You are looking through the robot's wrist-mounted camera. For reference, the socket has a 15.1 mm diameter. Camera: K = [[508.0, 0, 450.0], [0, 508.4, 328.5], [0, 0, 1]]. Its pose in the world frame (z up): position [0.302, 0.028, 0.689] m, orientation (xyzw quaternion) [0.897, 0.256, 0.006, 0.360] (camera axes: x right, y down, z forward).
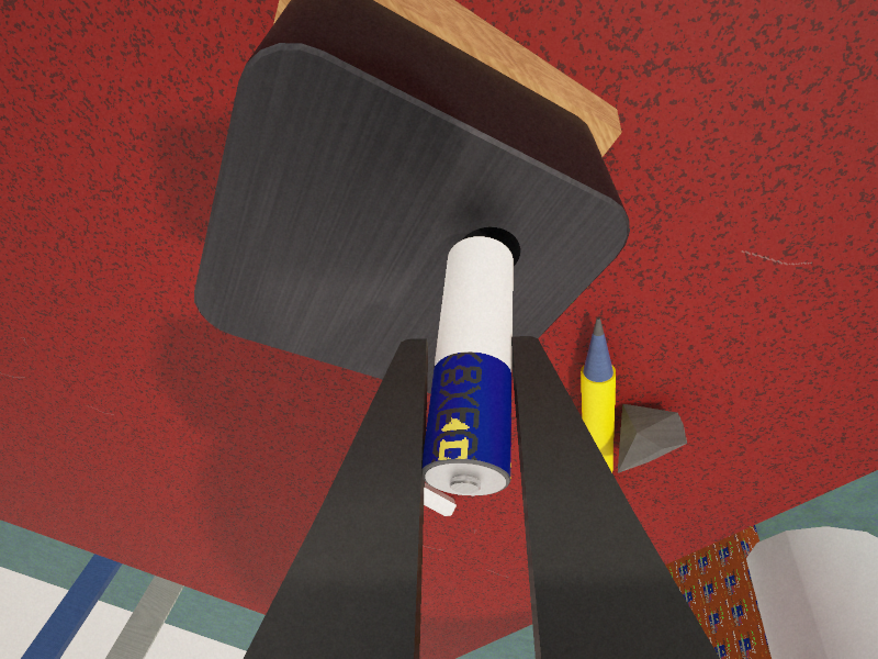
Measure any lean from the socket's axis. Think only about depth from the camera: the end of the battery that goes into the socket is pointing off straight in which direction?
Toward the camera
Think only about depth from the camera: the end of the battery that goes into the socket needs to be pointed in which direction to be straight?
Away from the camera
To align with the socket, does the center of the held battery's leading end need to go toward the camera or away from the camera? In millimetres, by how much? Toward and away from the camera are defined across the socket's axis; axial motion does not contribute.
away, 4.4 mm
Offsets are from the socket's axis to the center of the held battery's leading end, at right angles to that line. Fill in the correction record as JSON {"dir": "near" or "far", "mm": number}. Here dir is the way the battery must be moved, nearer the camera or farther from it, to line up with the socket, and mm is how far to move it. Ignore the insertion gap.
{"dir": "far", "mm": 4.4}
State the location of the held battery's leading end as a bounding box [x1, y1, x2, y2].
[448, 235, 512, 282]
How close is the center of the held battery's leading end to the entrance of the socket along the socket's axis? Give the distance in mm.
7.6 mm
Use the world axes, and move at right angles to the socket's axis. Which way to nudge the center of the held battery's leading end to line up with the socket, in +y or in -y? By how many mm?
-y, 2.5 mm
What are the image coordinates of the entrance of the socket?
(488, 253)
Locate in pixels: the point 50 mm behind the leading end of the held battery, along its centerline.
(465, 480)
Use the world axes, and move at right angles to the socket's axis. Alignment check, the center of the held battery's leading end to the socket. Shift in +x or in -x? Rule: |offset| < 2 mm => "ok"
+x
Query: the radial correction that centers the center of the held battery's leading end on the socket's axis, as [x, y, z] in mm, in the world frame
[4.1, -2.5, -0.9]
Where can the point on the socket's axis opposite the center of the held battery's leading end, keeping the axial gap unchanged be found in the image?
(490, 274)
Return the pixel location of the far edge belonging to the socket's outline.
(490, 277)
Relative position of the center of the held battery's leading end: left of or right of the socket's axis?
left
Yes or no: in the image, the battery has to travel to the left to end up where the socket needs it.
No
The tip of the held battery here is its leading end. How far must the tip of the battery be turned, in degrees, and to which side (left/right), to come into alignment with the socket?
6 degrees, left
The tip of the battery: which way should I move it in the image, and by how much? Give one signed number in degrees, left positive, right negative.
6°
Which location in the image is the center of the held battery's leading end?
(480, 260)
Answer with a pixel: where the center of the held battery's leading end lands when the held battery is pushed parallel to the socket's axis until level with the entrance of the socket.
(478, 239)
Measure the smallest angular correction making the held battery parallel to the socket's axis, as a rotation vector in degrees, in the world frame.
[-7, 3, 1]
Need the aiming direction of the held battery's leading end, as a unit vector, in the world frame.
[-0.16, 0.12, -0.98]
